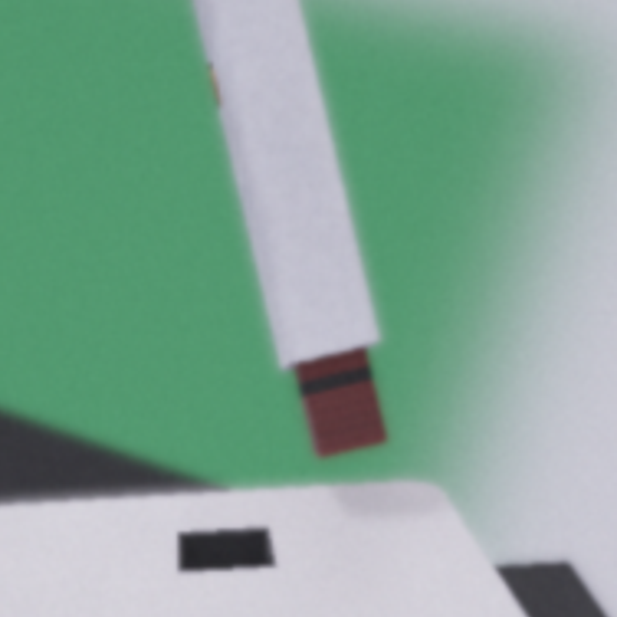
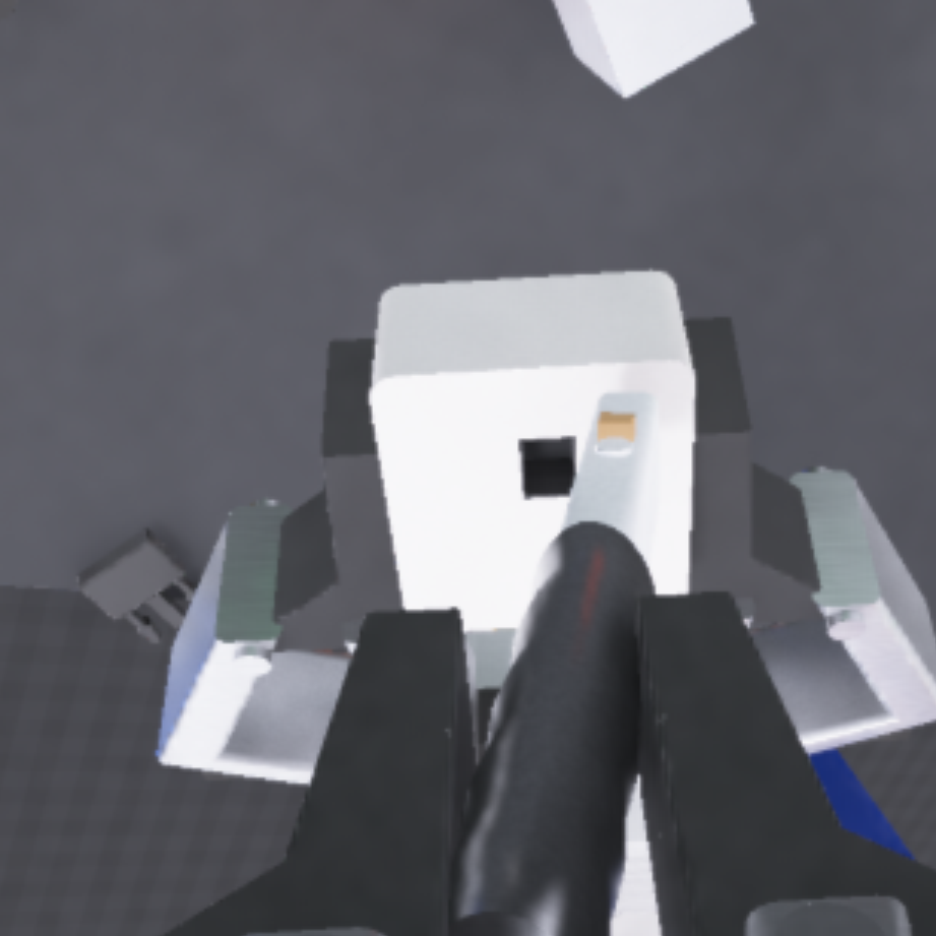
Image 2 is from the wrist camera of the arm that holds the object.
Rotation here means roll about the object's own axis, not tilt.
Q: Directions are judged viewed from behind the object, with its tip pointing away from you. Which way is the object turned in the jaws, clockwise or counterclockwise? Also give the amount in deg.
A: 1° clockwise
